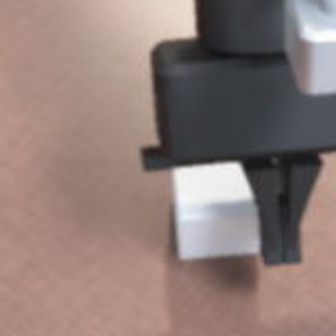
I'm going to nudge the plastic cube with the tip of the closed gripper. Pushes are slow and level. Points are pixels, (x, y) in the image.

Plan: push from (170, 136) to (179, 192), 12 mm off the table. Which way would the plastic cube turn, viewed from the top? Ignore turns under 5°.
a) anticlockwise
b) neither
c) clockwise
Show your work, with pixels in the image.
In the image, it goes mostly down.
The center of mass is at (215, 202). Projected to the push's height, it's at (215, 208).
The push's line passes left of the center of mass.
Pushing down, left of the center of mass, turns it counterclockwise.
Answer: a
